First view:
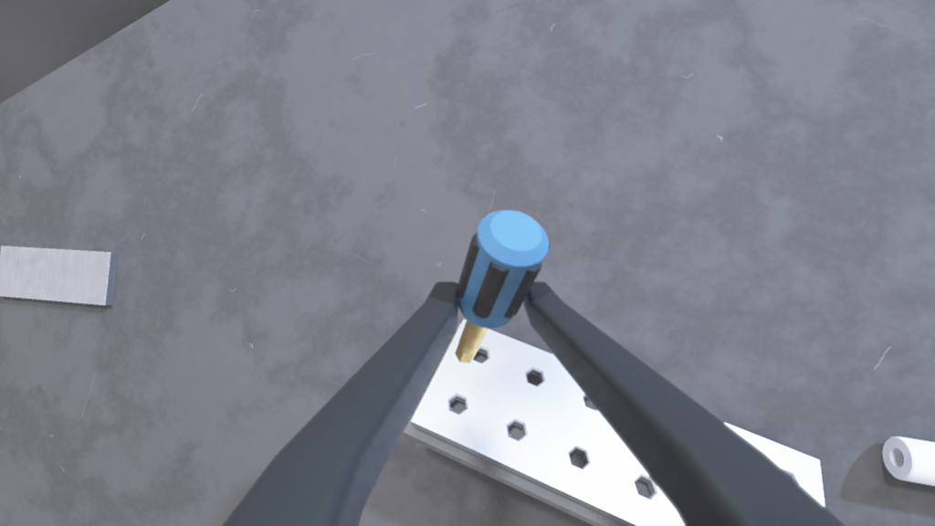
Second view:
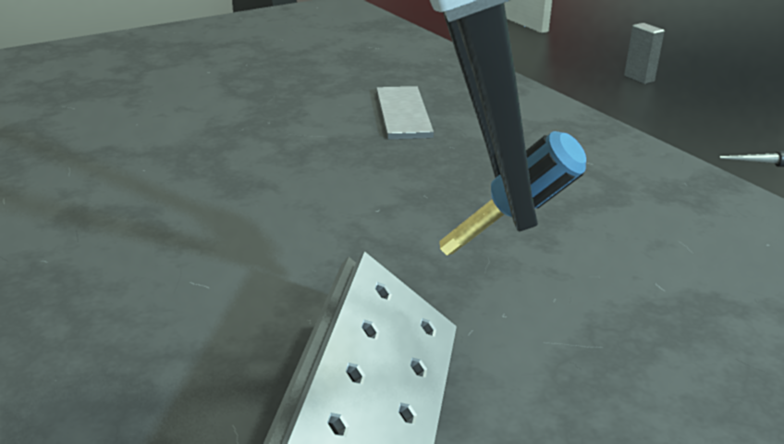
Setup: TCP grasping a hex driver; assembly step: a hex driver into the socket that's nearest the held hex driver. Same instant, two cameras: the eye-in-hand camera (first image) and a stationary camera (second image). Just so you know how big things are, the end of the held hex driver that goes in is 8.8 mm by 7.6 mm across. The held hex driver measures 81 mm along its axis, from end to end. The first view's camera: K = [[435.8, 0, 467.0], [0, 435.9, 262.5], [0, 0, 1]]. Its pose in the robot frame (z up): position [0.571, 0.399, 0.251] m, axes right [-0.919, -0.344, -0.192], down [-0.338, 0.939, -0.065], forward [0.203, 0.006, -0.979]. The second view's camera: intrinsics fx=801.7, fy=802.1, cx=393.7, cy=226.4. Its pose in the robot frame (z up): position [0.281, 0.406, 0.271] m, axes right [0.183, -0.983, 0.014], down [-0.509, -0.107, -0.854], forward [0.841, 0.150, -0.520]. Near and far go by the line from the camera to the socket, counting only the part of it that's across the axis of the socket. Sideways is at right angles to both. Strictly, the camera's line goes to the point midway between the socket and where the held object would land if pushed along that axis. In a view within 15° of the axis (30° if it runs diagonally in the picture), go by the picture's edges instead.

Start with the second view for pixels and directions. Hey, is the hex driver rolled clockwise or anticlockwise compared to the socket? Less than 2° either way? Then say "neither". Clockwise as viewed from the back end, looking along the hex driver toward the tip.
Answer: Anticlockwise
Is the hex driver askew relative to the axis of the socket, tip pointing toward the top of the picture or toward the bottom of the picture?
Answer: Up
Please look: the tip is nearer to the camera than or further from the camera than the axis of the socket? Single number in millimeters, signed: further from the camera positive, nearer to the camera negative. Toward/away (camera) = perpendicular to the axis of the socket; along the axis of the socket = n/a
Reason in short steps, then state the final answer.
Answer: The second view: tip at [445, 248], socket at [383, 291]
The first view: tip at [464, 355], socket at [457, 403]
Let g be the gap along the axis, d the offset away from the second view's camera, and s the offset downward in the second view
s ≈ 4.1 mm
In the second view it looks 35.0 mm out along the axis: 0.83 g + 0.55 d = 35.0
In the first view it looks 0.1 mm across the axis (right is positive): -0.83 d + 0.56 s = 0.1
Solving: g = 40.4 mm, d = 2.6 mm
Answer: 2.6
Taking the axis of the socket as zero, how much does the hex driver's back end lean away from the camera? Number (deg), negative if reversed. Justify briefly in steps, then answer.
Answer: If it were straight, the hex driver would be seen about 62° from end-on
It's seen about 55° from end-on
Its back end leans 62 - 55 = 7° nearer to the camera, so its tip points further from the camera
Answer: -7
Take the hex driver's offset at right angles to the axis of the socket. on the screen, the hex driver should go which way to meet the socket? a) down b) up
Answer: b
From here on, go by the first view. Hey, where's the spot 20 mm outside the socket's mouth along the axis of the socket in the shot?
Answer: [460, 386]
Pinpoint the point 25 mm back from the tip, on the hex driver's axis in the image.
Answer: [476, 326]
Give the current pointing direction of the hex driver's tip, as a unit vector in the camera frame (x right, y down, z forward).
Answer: [-0.19, 0.60, 0.78]
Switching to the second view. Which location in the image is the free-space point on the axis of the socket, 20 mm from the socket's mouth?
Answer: [409, 267]
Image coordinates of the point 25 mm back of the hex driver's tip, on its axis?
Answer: [481, 220]
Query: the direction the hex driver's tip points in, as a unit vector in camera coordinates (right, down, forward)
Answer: [-0.61, 0.52, 0.60]
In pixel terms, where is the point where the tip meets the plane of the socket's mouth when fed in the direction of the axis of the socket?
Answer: [391, 295]
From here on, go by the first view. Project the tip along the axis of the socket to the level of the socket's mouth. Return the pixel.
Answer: [459, 394]
